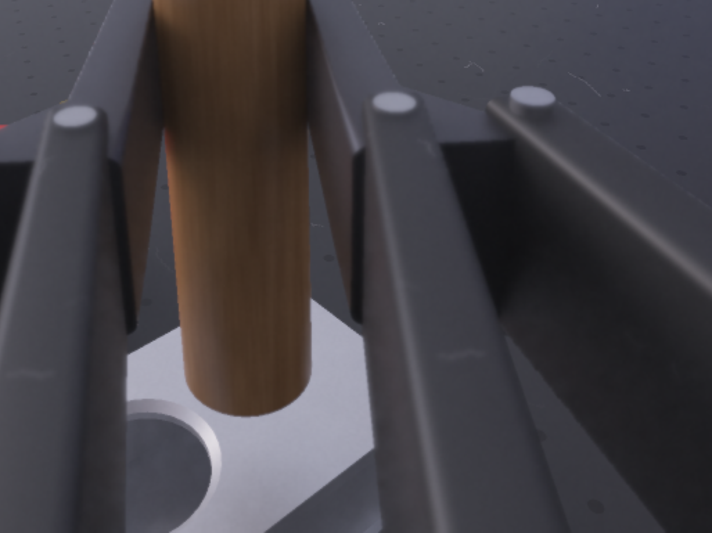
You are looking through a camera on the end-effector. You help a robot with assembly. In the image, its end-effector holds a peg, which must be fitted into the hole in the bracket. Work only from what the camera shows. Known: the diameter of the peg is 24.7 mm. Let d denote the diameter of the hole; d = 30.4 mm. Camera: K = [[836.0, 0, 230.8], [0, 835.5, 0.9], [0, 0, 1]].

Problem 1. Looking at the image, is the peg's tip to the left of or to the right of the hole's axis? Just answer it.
right

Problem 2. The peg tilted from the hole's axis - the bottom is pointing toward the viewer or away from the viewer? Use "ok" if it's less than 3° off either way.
ok

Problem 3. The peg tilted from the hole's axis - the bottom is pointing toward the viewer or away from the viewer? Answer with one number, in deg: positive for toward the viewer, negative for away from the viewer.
+0.4
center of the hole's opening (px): (136, 465)
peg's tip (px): (247, 365)
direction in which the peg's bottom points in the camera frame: [0.05, 0.94, 0.34]
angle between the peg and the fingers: 90.6°
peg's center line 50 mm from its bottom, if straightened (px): (237, 138)
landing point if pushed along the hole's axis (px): (252, 457)
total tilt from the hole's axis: 0.5°
